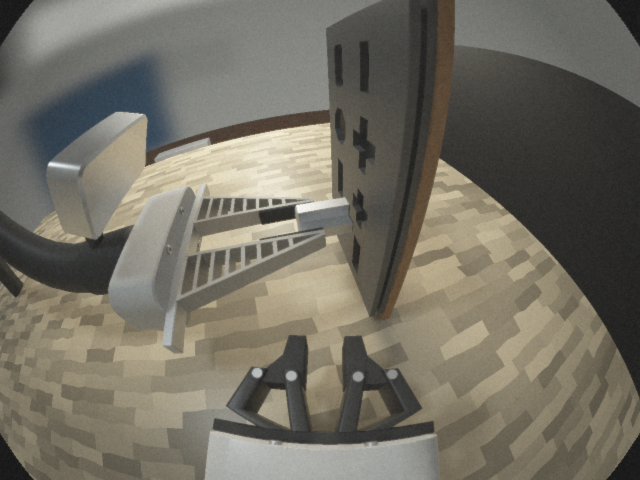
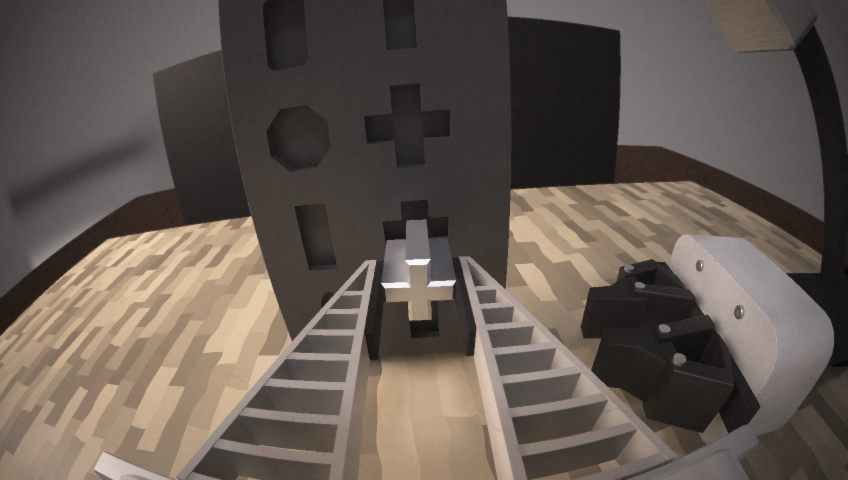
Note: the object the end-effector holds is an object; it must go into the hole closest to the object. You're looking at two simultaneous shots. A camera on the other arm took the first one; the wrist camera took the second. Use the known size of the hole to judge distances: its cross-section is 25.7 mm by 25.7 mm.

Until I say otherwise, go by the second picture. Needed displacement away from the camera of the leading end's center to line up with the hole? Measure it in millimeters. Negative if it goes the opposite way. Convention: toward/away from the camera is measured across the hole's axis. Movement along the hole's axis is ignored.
-3.0
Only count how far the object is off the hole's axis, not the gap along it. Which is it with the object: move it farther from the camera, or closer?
Move it closer to the camera, 3.0 mm.
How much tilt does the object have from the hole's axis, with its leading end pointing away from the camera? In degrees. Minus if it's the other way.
0
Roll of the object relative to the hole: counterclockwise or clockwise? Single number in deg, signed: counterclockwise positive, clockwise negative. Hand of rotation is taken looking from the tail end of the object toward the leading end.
-2
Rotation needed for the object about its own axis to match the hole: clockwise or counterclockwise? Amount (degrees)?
counterclockwise, 2°
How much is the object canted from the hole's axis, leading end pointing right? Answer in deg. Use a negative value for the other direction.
0
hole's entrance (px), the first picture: (359, 209)
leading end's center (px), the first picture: (348, 215)
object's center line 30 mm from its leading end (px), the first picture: (299, 223)
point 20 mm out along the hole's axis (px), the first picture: (327, 214)
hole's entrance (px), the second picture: (416, 231)
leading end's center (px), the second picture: (417, 246)
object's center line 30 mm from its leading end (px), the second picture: (419, 291)
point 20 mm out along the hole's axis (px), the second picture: (417, 255)
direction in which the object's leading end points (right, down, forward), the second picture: [-0.03, -0.44, 0.90]
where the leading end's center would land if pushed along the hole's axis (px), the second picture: (416, 237)
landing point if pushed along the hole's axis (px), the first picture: (359, 213)
